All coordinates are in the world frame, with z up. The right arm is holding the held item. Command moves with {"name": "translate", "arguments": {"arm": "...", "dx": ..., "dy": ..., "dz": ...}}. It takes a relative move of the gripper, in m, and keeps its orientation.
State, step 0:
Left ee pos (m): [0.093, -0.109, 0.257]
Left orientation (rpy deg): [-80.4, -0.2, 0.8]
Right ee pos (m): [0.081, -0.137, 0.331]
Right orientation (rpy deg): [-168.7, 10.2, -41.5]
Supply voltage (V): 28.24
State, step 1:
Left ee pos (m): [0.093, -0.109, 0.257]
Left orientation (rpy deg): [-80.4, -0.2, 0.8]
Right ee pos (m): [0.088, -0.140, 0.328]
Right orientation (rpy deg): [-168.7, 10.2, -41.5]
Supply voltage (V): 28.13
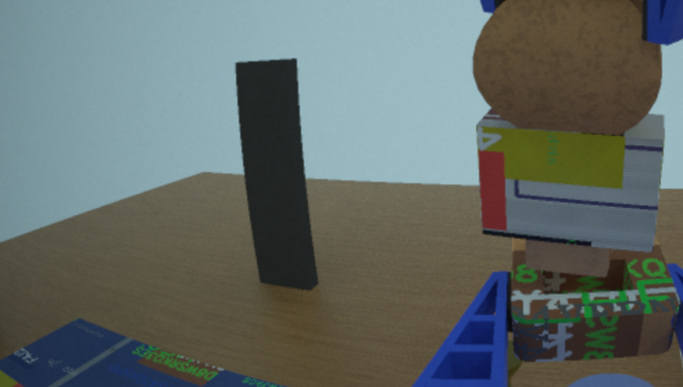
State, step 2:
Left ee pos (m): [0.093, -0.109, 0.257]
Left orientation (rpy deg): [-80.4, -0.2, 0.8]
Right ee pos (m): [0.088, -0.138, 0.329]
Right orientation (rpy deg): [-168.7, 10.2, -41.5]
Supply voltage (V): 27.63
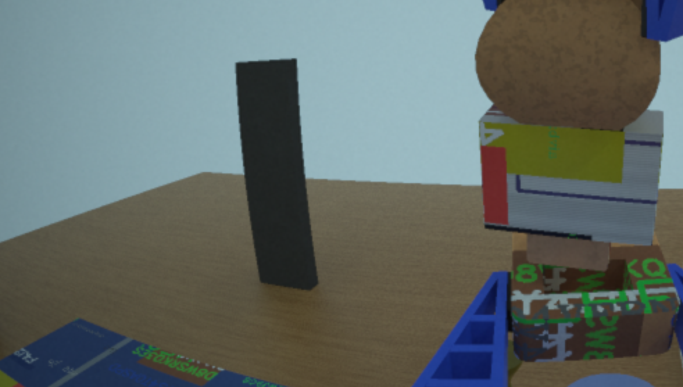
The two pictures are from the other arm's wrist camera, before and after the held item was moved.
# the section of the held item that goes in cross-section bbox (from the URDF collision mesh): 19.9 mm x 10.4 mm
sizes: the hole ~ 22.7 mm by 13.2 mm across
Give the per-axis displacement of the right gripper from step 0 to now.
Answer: [0.007, -0.001, -0.002]

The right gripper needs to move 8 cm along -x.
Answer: {"name": "translate", "arguments": {"arm": "right", "dx": -0.080, "dy": 0.000, "dz": 0.000}}
